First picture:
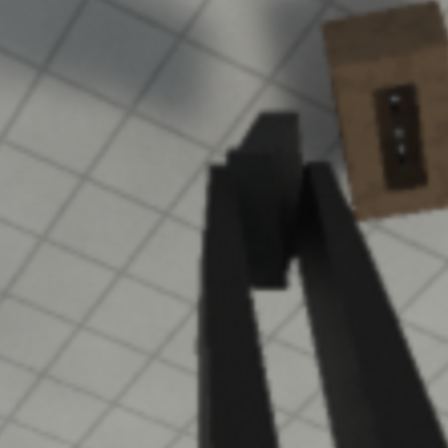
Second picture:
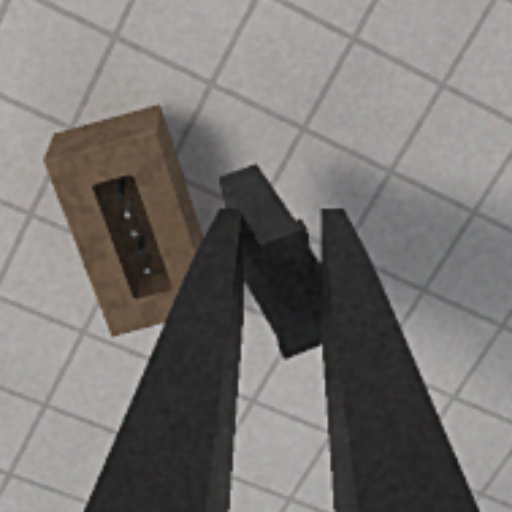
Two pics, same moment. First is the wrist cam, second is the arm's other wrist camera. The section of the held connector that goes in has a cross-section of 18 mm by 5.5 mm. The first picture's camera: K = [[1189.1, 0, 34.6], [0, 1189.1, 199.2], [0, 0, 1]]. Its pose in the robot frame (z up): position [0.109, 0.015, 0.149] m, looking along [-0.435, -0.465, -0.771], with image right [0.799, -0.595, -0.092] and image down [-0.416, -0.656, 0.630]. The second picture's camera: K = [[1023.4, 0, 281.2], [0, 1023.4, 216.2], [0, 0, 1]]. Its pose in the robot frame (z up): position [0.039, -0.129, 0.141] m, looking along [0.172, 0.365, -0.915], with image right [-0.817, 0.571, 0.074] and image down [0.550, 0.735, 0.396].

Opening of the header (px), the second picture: (133, 238)

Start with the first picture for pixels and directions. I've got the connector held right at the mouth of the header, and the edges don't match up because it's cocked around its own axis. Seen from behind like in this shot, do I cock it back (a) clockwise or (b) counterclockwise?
b

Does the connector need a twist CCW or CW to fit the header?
It needs a 2.9° twist CCW.
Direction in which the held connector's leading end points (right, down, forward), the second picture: [-0.36, -0.54, 0.76]
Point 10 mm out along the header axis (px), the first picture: (411, 184)
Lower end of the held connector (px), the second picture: (249, 222)
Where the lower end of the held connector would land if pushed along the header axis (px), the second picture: (247, 212)
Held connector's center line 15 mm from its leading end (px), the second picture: (290, 288)

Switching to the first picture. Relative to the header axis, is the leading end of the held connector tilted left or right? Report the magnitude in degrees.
Right, 13.5 degrees

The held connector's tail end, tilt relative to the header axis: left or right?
Left
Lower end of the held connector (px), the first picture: (284, 170)
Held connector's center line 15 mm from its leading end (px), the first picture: (259, 217)
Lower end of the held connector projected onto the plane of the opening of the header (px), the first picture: (282, 155)
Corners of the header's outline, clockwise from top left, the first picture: (371, 90), (416, 81), (428, 186), (386, 193)

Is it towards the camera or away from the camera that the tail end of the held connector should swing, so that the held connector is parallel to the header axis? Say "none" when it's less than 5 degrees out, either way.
Away

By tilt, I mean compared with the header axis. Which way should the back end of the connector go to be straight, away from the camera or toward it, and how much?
Away from the camera, 15.8 degrees.
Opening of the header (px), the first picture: (400, 139)

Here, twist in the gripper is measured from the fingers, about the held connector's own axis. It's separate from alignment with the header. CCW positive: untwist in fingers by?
-9.3°

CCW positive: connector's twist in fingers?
+9.3°

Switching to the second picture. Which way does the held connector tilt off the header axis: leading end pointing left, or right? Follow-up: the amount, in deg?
Left, 17.7 degrees
